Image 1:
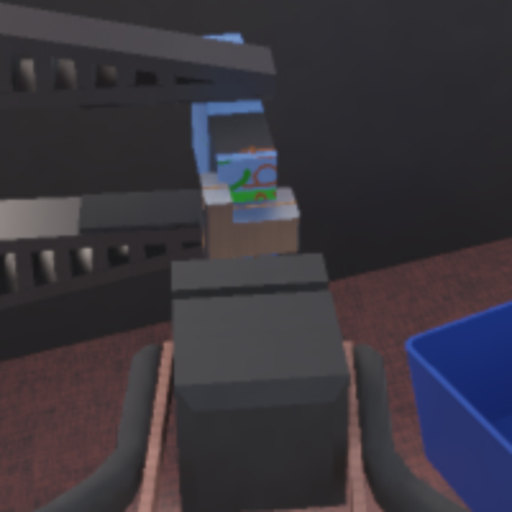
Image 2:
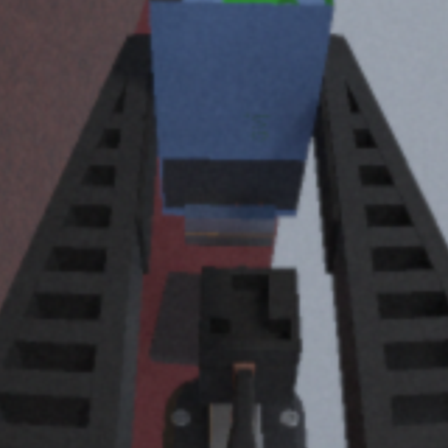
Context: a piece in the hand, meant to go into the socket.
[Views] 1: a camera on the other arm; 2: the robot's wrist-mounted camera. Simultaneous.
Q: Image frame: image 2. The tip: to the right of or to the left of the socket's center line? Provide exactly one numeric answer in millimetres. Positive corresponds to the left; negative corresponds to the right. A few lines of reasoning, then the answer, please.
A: Tip at (228, 212), socket at (250, 306)
Gap along the axis ≈ 25.6 mm
Pushed straight in, it lands at (226, 294)
Its miss has a component of 24.4 px to the left
Scale that way ≈ 5.25 px/mm
Offset = 24.4 / 5.25 = 4.6 mm
So: 4.6
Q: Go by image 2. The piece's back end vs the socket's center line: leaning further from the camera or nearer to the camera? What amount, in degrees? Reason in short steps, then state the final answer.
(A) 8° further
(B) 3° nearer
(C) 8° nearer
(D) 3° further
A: If it were straight, the piece would be seen about 38° from end-on
It's seen about 35° from end-on
Its back end leans 38 - 35 = 3° nearer to the camera, so its tip points further from the camera
So: B
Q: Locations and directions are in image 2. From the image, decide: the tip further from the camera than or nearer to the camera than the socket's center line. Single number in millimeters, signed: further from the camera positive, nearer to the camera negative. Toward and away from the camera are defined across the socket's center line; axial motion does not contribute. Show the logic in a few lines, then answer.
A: Image 2: tip at (228, 212), socket at (250, 306)
Image 1: tip at (253, 238), socket at (247, 317)
Let g be the gap along the axis, d the offset away from image 2's camera, and s the offset to the right in image 2
s ≈ -4.7 mm
In image 2 it looks 15.6 mm out along the axis: 0.53 g + 0.85 d + 0.02 s = 15.6
In image 1 it looks 2.3 mm across the axis (right is positive): 1.0 d + 0.03 s = 2.3
Solving: g = 25.7 mm, d = 2.4 mm
So: 2.4
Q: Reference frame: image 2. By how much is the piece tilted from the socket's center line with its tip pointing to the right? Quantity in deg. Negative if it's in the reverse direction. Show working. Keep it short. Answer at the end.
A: Tip at (228, 212)
30 mm back along its center line: (235, 93)
If it were straight, that would be at (232, 84)
The difference has a component of 4.0 px to the right
At about 6.93 px/mm, that's 4.0 / 6.93 = 0.6 mm
Its back end leans asin(0.6 / 30) = 1° that way, so its tip points to the left
So: -1
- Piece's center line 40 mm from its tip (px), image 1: (223, 118)
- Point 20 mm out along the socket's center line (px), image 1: (237, 234)
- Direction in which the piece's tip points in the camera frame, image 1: [0.16, 0.44, -0.88]
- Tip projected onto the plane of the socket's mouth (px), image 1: (268, 344)
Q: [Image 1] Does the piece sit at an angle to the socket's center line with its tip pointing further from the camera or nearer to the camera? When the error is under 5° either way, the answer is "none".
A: none
